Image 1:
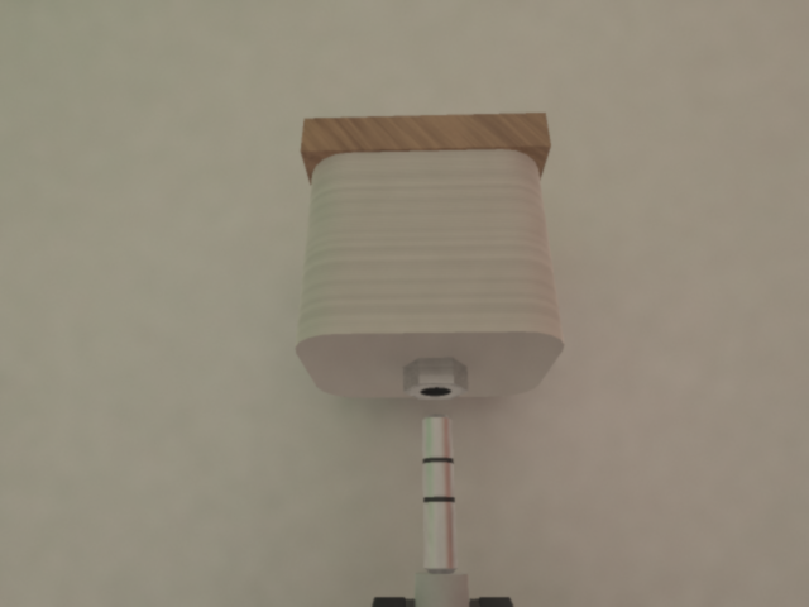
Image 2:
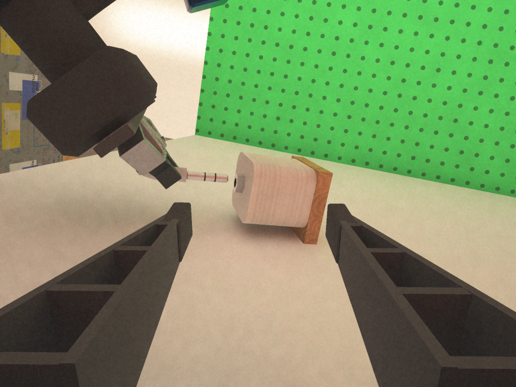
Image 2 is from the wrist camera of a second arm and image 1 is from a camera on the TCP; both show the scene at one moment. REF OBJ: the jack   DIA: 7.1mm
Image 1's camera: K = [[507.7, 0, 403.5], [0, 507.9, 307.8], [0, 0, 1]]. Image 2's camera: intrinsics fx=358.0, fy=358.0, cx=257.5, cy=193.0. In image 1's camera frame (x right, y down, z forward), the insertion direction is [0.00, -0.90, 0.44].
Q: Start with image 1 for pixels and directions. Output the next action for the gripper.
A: Move the held connector 2 mm away from the camera. Then guide it straight in.
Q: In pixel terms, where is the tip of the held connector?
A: x=436, y=415
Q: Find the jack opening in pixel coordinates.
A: x=435, y=391
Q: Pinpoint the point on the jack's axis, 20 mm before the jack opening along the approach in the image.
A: x=438, y=485
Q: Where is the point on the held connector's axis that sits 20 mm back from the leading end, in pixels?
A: x=439, y=516
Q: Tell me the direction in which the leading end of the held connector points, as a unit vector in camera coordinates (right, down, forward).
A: [0.00, -0.91, 0.41]
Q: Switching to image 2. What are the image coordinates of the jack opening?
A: x=235, y=182
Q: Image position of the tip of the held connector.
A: x=227, y=178
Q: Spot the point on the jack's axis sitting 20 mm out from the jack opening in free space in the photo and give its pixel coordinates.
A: x=208, y=179
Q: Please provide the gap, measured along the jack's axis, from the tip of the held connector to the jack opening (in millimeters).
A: 6 mm
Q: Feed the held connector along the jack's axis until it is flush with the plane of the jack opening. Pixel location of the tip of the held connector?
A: x=235, y=179
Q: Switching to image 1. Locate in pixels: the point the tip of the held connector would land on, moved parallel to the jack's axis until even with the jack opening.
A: x=435, y=388
